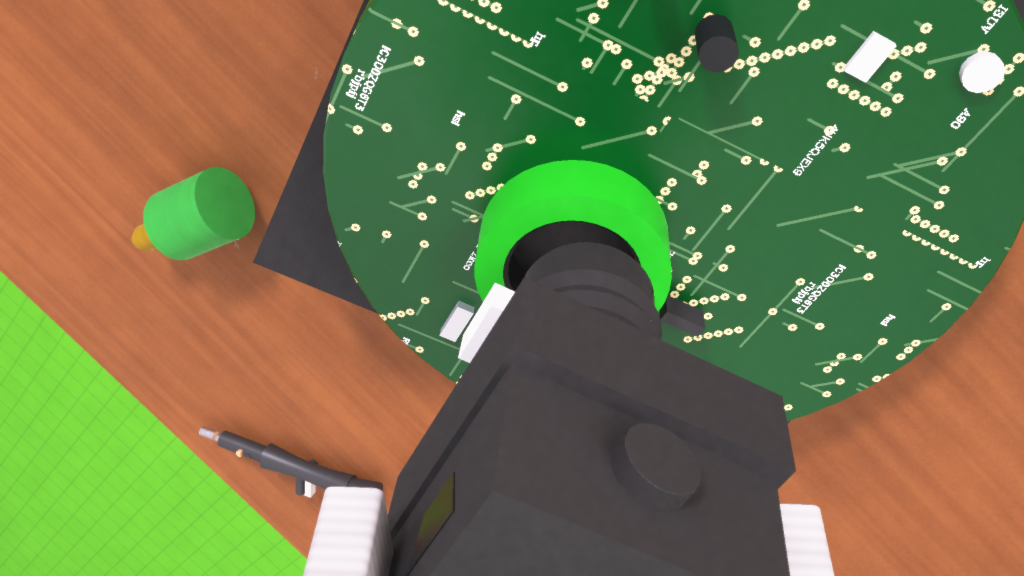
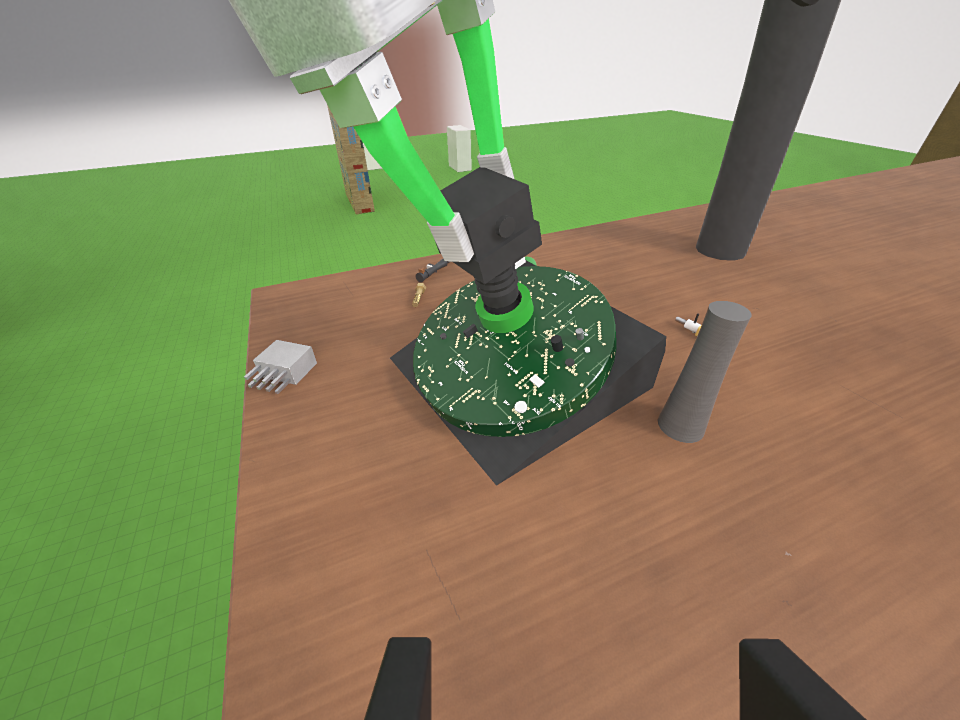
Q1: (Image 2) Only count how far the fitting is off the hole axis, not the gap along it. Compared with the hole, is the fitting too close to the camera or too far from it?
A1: Too close
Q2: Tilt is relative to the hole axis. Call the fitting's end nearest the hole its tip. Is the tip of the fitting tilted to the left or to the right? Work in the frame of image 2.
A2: The tip is tilted to the left.
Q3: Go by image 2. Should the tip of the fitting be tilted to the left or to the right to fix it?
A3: The tip should be tilted to the right.
